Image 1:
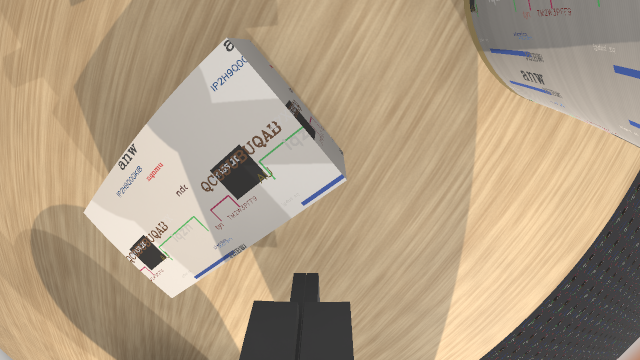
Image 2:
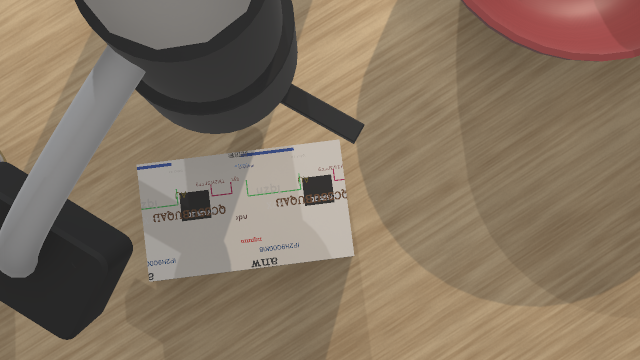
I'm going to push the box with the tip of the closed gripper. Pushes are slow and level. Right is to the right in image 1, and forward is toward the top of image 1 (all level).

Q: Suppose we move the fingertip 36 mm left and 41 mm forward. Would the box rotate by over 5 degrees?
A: No
